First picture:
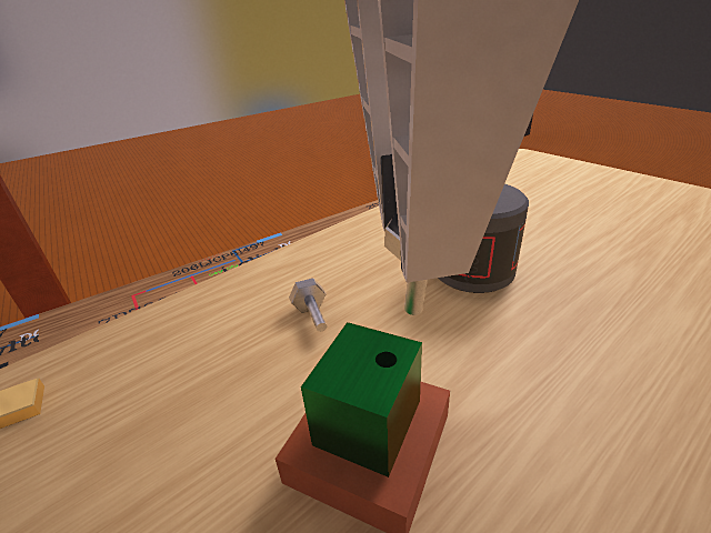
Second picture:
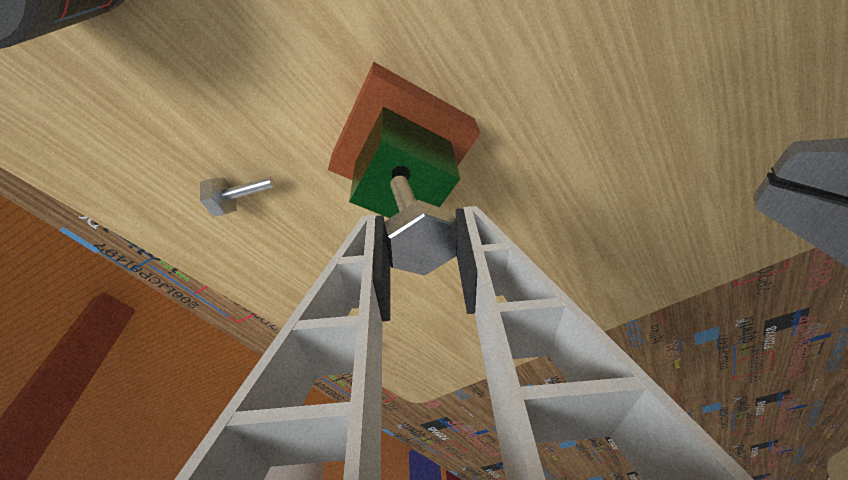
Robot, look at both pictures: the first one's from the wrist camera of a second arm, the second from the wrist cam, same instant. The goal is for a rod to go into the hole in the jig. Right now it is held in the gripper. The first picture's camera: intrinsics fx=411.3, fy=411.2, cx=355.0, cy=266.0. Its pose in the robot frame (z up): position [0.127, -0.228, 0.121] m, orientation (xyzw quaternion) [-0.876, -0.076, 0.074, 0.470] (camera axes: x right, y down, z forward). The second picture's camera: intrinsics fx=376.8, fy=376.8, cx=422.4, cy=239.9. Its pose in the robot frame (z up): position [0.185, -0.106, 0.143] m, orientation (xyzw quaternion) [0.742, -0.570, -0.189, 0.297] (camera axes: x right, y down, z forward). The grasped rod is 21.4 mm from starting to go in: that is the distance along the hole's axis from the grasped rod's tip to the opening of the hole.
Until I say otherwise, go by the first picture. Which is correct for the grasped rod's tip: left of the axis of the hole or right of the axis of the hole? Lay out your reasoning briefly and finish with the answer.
Leading end at [413, 308], hole at [386, 359]
Gap along the axis ≈ 21.4 mm
Pushed straight in, it lands at [412, 355]
Its miss has a component of 26.1 px right
Scale that way ≈ 2.87 px/mm
Offset = 26.1 / 2.87 = 9.1 mm
Final answer: right

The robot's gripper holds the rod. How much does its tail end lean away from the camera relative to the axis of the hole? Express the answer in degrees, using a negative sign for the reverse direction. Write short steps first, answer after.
If it were straight, the rod would be seen about 51° from end-on
It's seen about 41° from end-on
Its tail end leans 51 - 41 = 10° closer to the camera, so its leading end points farther from the camera
Final answer: -10

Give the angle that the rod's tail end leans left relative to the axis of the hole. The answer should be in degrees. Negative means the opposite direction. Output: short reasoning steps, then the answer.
Leading end at [413, 308]
10 mm back along its center line: [416, 286]
If it were straight, that would be at [413, 282]
The difference has a component of 2.2 px right
At about 3.28 px/mm, that's 2.2 / 3.28 = 0.7 mm
Its tail end leans asin(0.7 / 10) = 4° that way, so its leading end points left
Final answer: -4

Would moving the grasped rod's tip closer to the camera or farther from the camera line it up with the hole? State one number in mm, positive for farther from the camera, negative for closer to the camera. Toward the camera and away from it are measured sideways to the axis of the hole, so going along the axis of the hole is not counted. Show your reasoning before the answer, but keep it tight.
The first picture: leading end at [413, 308], hole at [386, 359]
The second picture: leading end at [399, 183], hole at [401, 174]
Let g be the gap along the axis, d the offset away from the first picture's camera, and s the offset to the right in the first picture
s ≈ 9.1 mm
In the first picture it looks 16.1 mm out along the axis: 0.69 g + 0.72 d - 0.03 s = 16.1
In the second picture it looks -0.7 mm across the axis (right is positive): -0.99 d + 0.15 s = -0.7
Solving: g = 21.6 mm, d = 2.1 mm
Final answer: -2.1
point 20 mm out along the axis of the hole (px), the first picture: [385, 315]
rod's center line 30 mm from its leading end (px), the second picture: [421, 238]
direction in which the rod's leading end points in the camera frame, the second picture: [-0.25, -0.61, 0.75]
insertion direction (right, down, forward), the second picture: [-0.06, -0.66, 0.75]
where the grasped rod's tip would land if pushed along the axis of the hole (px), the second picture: [398, 152]
